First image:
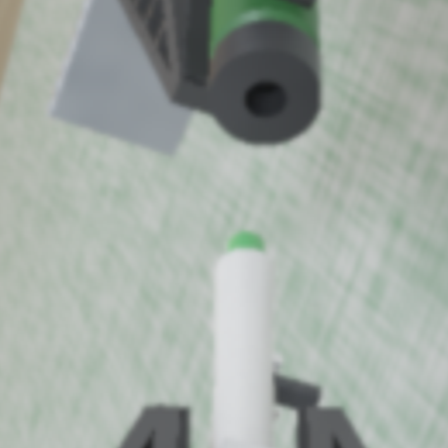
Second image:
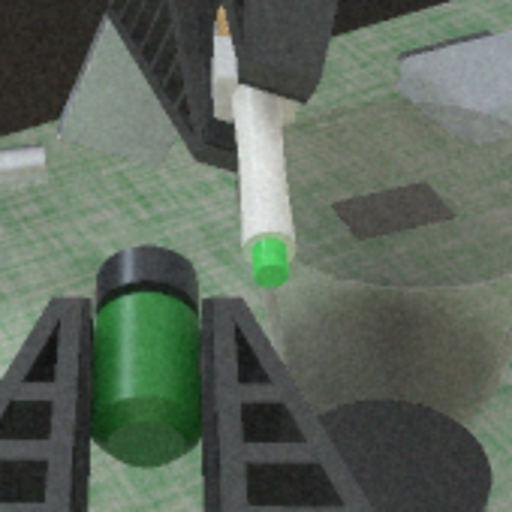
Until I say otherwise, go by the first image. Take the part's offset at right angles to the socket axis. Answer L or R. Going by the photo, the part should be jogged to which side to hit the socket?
R
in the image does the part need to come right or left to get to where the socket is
right
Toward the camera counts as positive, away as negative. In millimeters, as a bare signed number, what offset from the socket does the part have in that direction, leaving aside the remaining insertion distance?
-16.3
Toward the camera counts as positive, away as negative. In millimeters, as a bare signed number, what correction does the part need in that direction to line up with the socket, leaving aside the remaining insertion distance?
16.3
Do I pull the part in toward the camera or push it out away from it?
Pull it in toward the camera, 16.3 mm.
